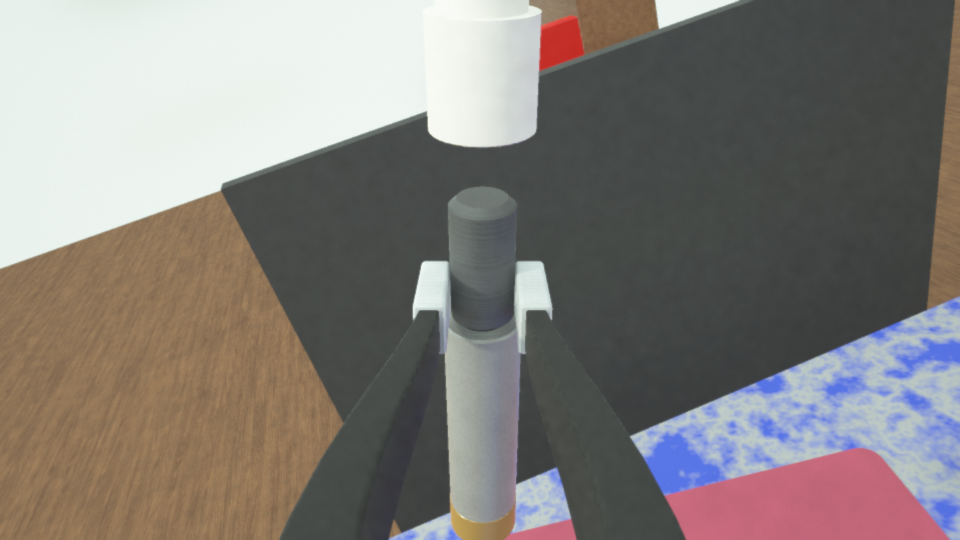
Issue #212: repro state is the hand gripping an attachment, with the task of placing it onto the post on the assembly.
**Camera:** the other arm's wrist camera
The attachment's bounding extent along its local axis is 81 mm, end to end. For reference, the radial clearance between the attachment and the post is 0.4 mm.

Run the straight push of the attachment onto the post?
Yes. It's lined up and straight, so slide it straight on.
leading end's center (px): (482, 129)
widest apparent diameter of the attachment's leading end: 108 px
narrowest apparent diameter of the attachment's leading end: 35 px
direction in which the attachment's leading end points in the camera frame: [0.00, 0.87, 0.50]
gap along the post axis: 15.9 mm
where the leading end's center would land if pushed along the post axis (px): (482, 197)
